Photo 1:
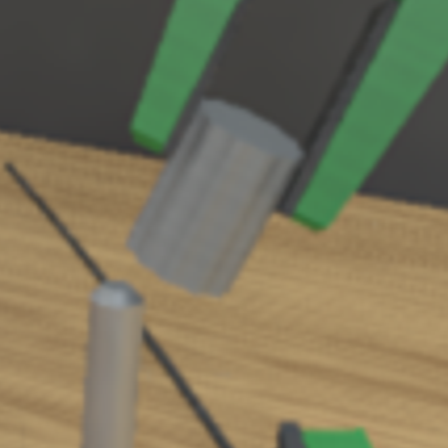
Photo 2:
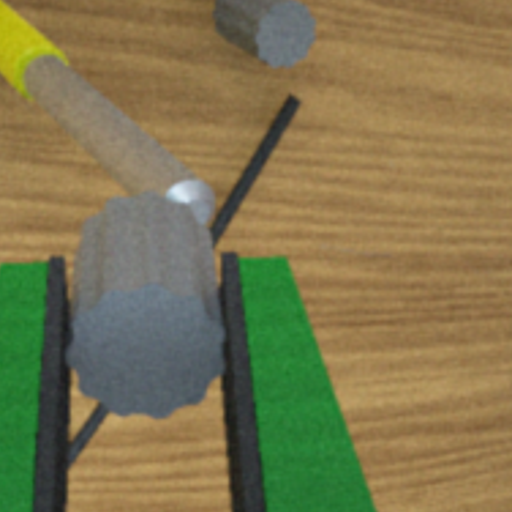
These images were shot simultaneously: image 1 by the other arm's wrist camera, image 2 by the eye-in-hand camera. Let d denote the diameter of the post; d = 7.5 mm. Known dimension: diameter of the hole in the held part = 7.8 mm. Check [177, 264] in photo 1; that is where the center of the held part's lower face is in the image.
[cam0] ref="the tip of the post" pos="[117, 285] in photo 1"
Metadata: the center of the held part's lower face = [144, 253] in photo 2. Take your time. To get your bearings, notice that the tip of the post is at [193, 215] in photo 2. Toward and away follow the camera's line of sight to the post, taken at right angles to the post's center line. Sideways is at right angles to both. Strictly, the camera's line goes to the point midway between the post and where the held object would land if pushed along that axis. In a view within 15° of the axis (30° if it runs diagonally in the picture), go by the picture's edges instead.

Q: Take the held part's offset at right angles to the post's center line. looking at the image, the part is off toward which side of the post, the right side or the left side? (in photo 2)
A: the left side
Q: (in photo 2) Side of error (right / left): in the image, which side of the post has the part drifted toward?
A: Left
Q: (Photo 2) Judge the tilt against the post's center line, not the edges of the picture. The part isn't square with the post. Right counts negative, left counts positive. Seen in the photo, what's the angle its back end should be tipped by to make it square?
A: -17°
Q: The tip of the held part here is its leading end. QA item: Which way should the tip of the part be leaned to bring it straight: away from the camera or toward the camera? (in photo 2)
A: The tip should be leaned 15° toward the camera.
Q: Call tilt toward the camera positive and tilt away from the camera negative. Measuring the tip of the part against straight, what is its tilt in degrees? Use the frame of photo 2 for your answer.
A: -15°
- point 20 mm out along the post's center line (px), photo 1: [126, 144]
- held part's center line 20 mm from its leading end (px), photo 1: [244, 139]
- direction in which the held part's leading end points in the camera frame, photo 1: [-0.41, 0.86, 0.30]
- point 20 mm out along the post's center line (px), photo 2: [275, 289]
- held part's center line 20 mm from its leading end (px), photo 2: [146, 345]
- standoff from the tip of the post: 3 mm
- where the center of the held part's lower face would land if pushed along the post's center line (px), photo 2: [132, 241]
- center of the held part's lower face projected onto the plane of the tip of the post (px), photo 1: [176, 287]
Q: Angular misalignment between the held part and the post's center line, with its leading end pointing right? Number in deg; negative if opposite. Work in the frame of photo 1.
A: -22
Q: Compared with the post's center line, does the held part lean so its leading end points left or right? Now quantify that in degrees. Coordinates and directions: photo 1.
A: left, 22 degrees
